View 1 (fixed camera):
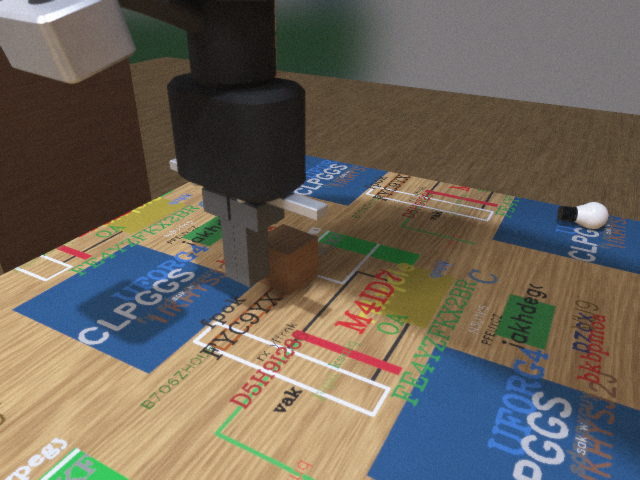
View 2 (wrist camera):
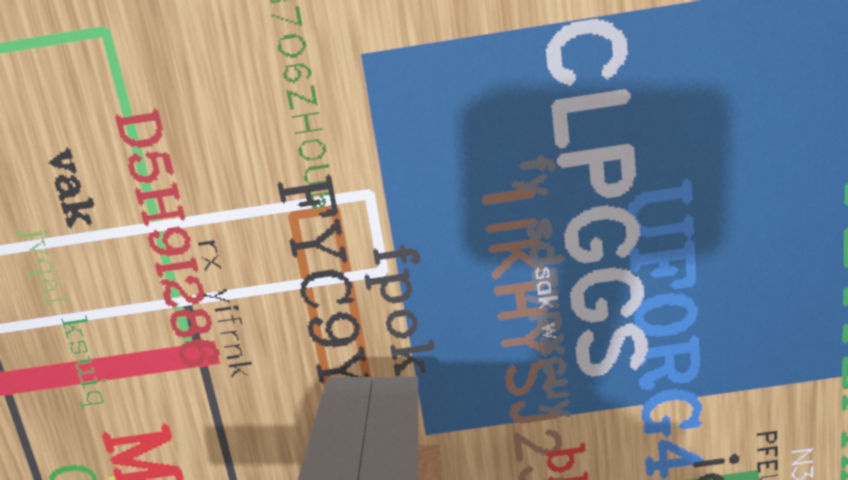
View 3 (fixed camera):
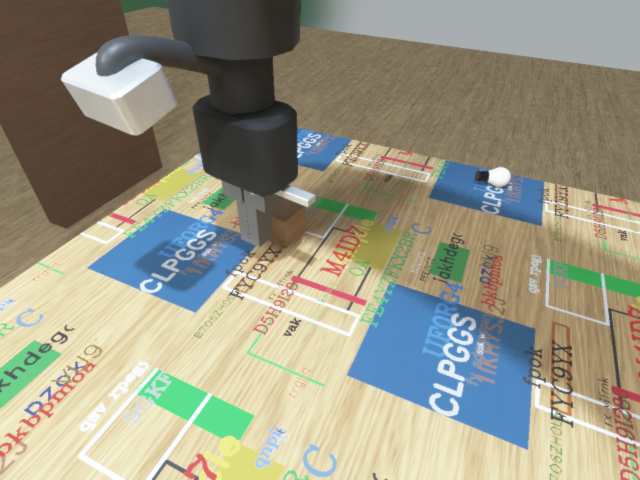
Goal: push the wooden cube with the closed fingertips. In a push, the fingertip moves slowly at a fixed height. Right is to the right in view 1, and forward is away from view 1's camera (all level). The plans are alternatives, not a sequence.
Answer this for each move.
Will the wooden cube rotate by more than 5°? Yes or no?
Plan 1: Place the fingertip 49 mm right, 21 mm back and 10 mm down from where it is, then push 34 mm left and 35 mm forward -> Yes
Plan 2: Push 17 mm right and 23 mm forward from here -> No
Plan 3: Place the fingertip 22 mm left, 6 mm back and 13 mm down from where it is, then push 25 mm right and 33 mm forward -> Yes
